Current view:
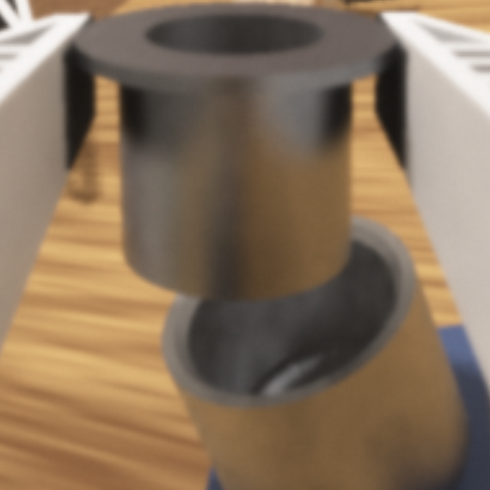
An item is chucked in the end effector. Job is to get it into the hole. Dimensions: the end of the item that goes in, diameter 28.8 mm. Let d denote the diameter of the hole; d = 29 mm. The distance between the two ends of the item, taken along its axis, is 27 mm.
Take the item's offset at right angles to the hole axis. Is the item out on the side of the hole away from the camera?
No
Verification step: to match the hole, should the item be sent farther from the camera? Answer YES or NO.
YES
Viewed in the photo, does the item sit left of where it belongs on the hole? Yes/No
Yes
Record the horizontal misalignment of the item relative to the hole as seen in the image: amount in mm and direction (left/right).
3.1 mm left
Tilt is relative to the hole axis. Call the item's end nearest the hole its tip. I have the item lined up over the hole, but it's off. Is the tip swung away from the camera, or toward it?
Toward the camera.
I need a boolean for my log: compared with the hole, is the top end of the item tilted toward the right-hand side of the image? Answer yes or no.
yes
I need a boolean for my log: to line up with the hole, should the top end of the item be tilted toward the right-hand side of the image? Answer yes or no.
no
